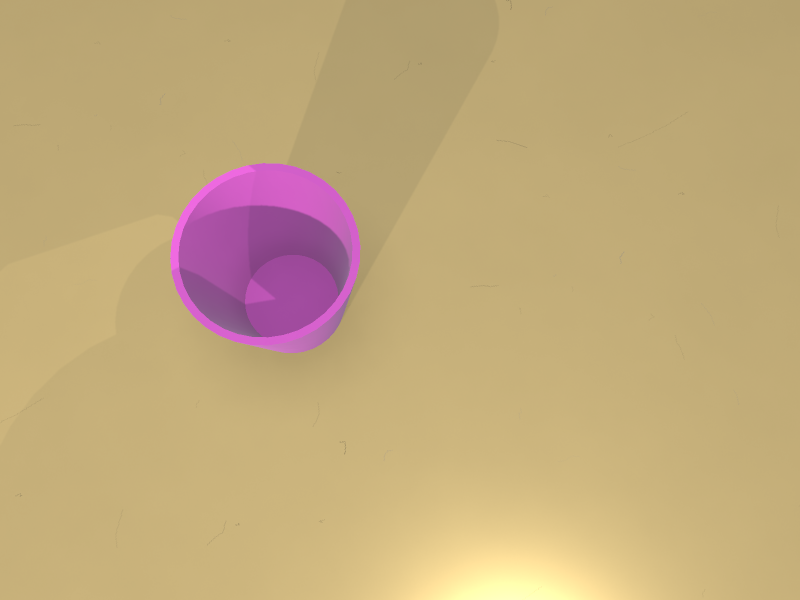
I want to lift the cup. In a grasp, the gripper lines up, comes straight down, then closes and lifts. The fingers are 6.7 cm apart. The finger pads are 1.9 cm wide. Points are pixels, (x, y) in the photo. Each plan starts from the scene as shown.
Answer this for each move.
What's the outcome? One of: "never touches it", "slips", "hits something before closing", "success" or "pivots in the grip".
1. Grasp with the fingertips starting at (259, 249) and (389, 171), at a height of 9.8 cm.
never touches it
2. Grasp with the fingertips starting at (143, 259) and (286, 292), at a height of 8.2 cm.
success
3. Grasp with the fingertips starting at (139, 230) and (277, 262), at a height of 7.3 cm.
success
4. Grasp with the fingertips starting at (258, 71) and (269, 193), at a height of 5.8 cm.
hits something before closing
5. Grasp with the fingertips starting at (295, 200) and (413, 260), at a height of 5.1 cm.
hits something before closing
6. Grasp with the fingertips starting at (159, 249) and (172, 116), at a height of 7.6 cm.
never touches it
